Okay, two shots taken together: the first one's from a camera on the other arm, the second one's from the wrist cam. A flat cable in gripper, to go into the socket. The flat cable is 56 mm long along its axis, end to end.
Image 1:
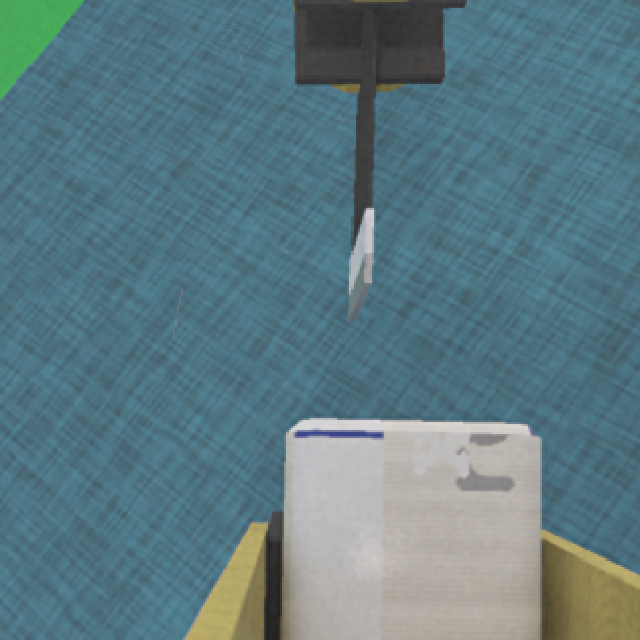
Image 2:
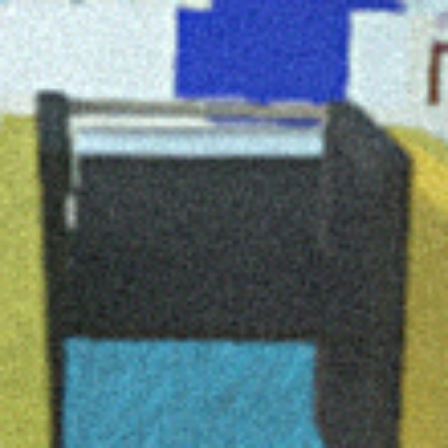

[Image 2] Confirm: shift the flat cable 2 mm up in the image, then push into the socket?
Not yet. That move goes the wrong way. Swing the flat cable's tail end 2° right, pivoting on its tip. Shift the flat cable 2 mm down in the image. Then slide it straight in.
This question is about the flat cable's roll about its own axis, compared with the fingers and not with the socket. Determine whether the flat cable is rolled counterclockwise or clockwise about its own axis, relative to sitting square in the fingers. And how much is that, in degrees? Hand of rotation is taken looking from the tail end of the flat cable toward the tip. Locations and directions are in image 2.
2° counterclockwise
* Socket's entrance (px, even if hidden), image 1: (373, 449)
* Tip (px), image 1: (359, 304)
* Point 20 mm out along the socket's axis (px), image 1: (376, 312)
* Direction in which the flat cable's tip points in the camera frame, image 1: [-0.03, 1.00, -0.07]
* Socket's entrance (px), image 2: (193, 111)
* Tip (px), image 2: (217, 132)
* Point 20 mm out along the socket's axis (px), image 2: (213, 156)
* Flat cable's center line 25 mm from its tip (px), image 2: (238, 204)
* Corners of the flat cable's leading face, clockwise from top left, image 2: (77, 125), (358, 127), (358, 139), (77, 136)
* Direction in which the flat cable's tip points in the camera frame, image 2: [0.05, -0.11, 0.99]
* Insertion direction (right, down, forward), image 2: [0.02, -0.10, 0.99]
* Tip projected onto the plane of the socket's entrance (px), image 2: (196, 87)
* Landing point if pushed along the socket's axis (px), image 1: (356, 449)
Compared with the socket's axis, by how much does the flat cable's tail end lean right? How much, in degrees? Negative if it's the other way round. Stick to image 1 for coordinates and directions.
1
